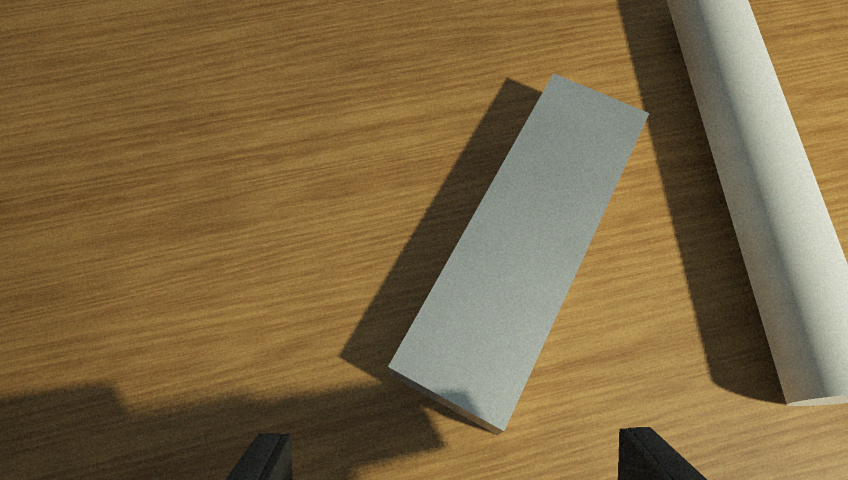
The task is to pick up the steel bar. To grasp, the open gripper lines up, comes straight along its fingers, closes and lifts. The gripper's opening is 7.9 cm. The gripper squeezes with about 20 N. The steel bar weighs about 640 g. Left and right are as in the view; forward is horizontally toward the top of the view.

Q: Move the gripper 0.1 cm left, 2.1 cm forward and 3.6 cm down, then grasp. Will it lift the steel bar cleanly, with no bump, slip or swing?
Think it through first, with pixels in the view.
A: Open fingertips: (318, 400) and (566, 396)
Their height above the table: 1.1 cm
Way in: clear.
The fingers overlap it by 0.9 cm from their tips.
They meet a corner or a slope.
That's too steep for friction to hold.
Answer: No.

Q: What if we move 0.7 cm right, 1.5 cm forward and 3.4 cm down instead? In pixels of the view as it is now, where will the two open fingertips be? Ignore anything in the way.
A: (341, 418) and (595, 414)

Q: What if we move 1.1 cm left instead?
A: (248, 470) and (573, 464)

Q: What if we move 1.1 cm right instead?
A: (339, 470) and (662, 465)
